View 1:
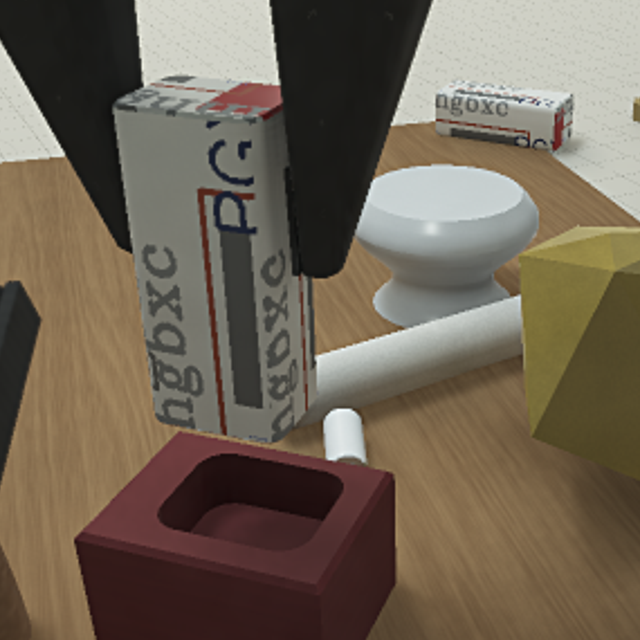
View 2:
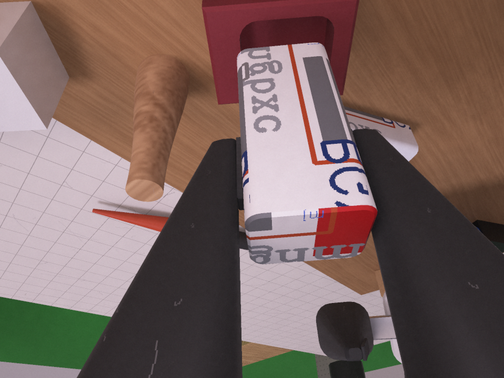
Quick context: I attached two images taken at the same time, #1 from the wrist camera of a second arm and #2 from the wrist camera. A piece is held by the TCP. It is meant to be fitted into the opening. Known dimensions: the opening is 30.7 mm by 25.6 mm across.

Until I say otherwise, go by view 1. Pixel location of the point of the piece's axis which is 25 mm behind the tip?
(227, 283)

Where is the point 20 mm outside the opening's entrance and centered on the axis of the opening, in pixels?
(242, 409)

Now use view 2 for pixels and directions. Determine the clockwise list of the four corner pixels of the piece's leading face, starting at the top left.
(238, 50), (323, 42), (318, 97), (243, 104)

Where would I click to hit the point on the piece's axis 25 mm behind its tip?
(290, 132)

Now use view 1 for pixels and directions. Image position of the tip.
(238, 407)

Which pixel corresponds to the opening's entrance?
(252, 499)

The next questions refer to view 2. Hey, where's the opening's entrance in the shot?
(286, 55)

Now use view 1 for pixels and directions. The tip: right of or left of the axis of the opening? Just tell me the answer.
left

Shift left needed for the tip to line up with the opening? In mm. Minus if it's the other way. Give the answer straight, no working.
-1

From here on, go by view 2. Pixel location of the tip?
(280, 75)

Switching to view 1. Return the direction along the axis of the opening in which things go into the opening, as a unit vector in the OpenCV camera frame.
[-0.01, 0.85, 0.53]

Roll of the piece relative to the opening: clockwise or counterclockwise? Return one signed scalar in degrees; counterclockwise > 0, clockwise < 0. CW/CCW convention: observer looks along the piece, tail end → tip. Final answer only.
0

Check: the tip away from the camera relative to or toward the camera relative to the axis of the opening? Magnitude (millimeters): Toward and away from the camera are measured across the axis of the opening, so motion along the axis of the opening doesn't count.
away, 6 mm

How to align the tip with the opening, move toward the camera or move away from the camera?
toward

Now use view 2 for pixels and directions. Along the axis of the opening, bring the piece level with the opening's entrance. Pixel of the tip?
(276, 44)

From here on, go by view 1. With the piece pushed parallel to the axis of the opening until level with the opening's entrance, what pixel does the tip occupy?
(246, 482)

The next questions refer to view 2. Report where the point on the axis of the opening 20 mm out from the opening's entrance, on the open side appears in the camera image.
(292, 92)

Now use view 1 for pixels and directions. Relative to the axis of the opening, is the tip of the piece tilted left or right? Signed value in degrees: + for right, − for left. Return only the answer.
-1

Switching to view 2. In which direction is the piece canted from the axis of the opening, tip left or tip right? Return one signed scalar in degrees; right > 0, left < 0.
-1
